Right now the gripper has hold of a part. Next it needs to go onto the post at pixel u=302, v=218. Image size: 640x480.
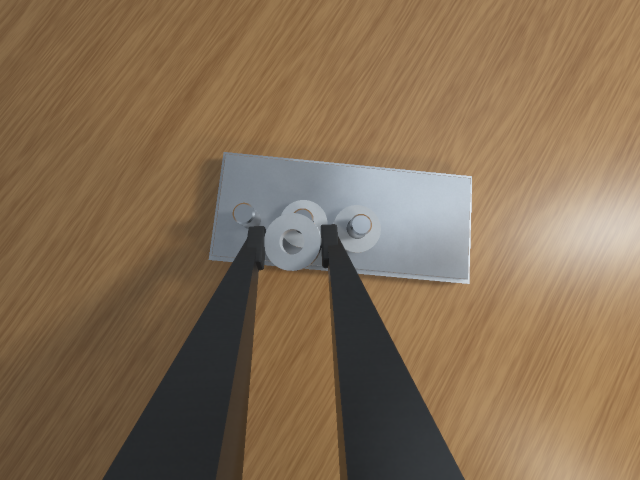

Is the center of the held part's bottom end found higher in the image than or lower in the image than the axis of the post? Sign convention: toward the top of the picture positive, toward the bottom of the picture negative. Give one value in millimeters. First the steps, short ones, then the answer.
Lower end at [294, 242], post at [302, 218]
Gap along the axis ≈ 5.5 mm
Pushed straight on, it lands at [295, 243]
Its miss has a component of 25.0 px toward the bottom of the picture
Scale that way ≈ 2.14 px/mm
Offset = 25.0 / 2.14 = 11.7 mm
So: -11.7
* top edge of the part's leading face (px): [294, 215]
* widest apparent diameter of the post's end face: 19 px
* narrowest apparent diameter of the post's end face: 18 px
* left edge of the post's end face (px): [293, 218]
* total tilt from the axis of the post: 9°
